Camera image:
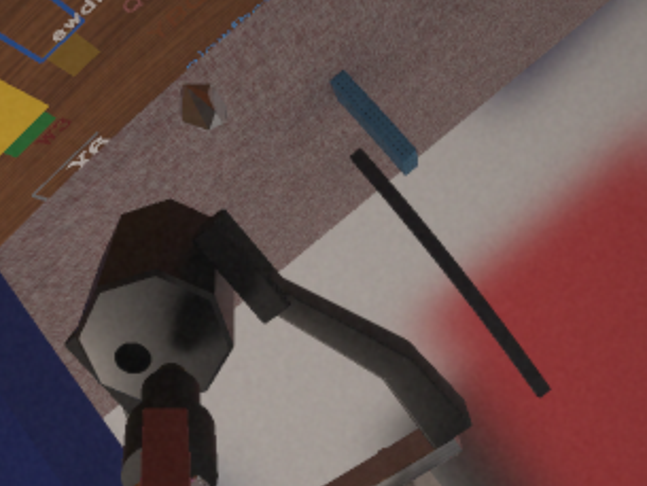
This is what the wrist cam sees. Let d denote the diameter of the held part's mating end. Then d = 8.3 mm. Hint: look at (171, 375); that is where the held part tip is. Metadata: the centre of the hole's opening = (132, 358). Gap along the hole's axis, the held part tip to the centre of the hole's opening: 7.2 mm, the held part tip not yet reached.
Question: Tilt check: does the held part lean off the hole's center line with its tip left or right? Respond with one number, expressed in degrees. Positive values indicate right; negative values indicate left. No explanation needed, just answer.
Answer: -4
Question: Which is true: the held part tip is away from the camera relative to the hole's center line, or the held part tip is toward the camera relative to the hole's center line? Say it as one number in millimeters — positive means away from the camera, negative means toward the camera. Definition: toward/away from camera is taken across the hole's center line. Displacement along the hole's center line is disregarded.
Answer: -2
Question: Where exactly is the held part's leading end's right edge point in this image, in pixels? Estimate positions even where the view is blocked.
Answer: (186, 377)
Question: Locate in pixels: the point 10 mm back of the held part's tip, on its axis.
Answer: (170, 399)
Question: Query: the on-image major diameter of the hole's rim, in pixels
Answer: 36 px
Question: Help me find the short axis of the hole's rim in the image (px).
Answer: 30 px
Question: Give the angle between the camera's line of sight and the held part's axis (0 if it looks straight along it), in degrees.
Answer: 36°
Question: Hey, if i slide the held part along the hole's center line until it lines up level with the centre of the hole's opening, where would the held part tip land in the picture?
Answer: (173, 360)
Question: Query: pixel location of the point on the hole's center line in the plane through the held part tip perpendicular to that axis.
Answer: (129, 373)
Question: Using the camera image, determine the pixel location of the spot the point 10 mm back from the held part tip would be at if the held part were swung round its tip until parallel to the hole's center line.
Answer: (168, 398)
